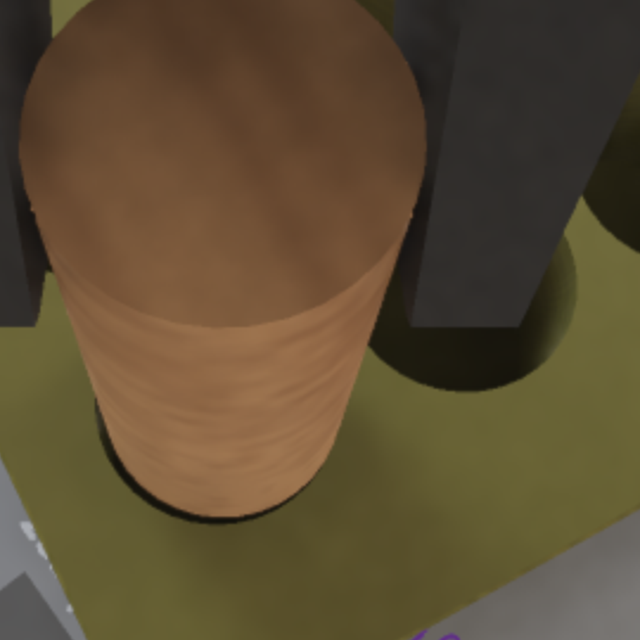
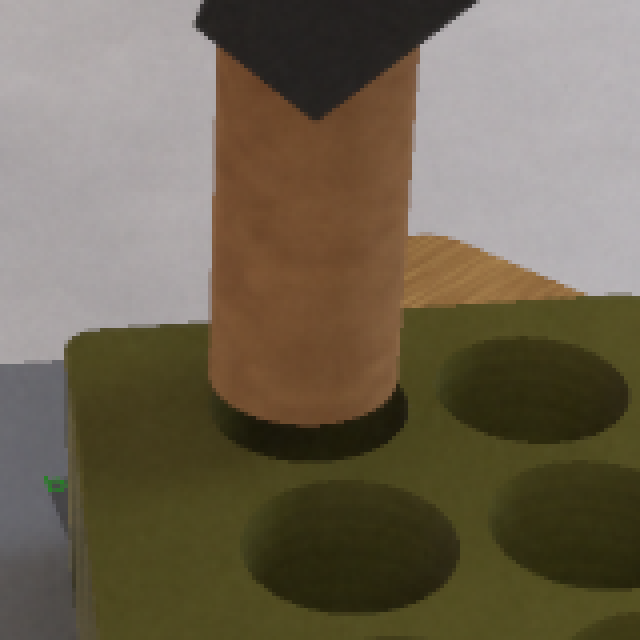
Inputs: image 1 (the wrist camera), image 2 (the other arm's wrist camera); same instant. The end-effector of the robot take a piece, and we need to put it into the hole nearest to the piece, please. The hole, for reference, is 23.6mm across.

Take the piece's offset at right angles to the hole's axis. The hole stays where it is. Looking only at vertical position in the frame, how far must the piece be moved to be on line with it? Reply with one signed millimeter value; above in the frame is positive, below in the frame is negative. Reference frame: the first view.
+0.7 mm

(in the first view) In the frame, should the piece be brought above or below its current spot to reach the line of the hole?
Above
